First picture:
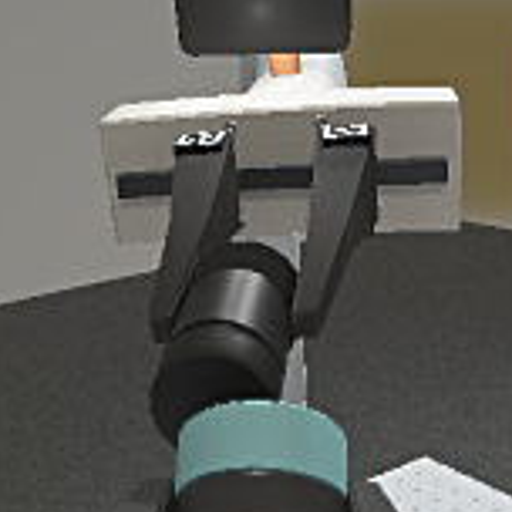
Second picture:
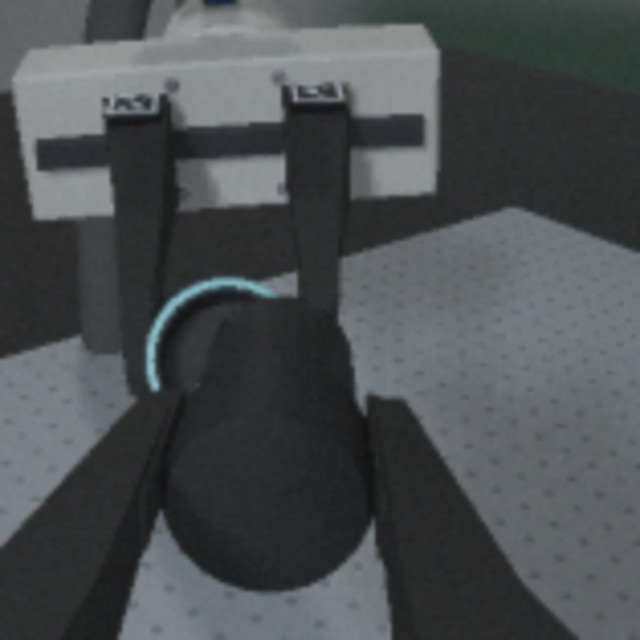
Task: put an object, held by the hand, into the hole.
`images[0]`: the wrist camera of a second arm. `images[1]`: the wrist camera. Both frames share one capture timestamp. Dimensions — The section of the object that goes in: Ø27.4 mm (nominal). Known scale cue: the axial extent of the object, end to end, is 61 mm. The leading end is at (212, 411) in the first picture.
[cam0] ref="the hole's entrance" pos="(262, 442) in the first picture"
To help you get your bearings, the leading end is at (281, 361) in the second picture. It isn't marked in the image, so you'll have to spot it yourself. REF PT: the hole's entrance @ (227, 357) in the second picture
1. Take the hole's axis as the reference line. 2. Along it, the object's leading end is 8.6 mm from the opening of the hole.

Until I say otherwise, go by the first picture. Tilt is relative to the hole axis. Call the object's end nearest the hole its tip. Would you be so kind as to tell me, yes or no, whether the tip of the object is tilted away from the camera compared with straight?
No
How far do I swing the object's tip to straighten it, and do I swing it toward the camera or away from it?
27°, away from the camera
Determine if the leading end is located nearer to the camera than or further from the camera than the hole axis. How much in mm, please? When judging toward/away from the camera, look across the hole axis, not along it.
further, 4 mm
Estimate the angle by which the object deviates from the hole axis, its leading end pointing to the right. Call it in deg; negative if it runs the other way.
-6
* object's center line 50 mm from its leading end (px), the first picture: (242, 306)
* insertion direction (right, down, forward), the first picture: [0.00, 0.85, -0.52]
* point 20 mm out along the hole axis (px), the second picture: (221, 339)
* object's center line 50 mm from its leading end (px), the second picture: (269, 472)
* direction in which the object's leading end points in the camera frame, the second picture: [-0.04, -0.23, 0.97]
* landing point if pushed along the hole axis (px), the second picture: (281, 368)
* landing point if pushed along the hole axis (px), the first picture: (209, 448)
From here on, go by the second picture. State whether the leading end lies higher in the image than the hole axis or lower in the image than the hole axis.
lower
